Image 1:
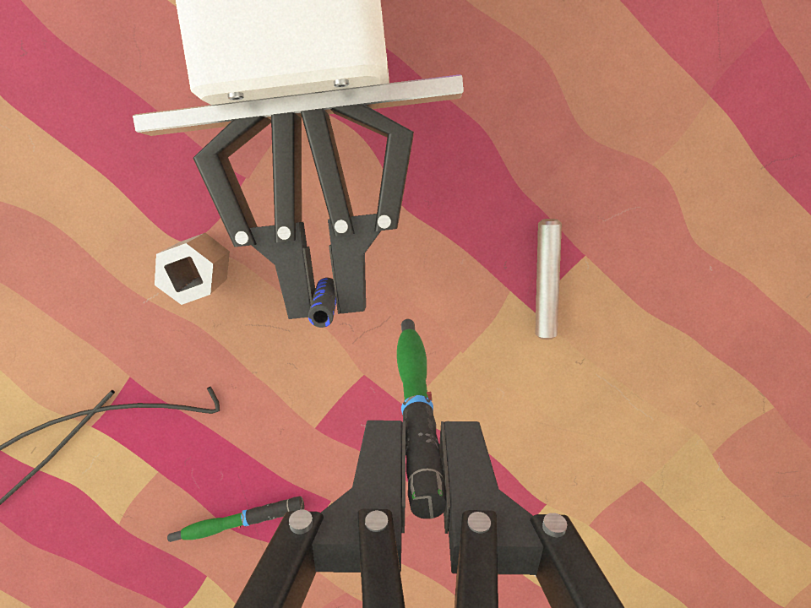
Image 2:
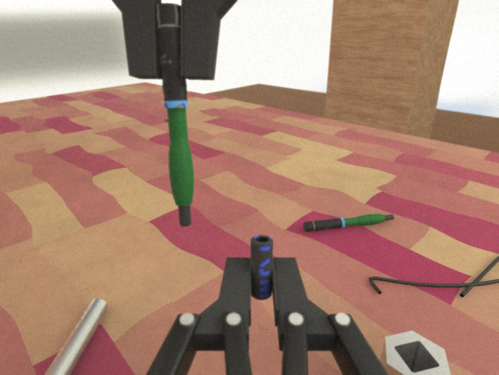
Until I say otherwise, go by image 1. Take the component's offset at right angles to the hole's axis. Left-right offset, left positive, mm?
-29.6 mm
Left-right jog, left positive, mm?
29.6 mm
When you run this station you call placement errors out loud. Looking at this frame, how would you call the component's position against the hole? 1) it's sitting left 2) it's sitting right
2
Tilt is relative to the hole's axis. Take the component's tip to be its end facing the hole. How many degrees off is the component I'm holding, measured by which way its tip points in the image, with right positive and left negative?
-2.2°
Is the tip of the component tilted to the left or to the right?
The tip is tilted to the left.
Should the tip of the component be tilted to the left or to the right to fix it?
The tip should be tilted to the right.
